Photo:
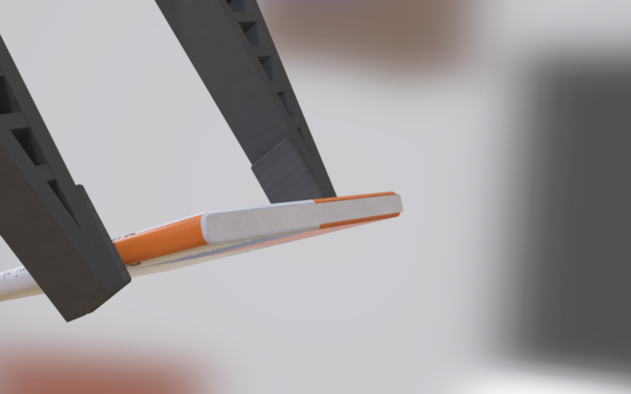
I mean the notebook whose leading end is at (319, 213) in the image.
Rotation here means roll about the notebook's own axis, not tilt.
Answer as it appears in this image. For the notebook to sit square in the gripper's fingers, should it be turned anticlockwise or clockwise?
anticlockwise
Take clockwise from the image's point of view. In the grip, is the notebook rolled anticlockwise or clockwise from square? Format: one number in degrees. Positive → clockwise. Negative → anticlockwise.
+8.2
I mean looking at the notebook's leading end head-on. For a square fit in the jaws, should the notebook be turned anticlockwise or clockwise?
anticlockwise
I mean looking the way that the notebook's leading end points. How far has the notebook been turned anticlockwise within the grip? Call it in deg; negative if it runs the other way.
+8.2
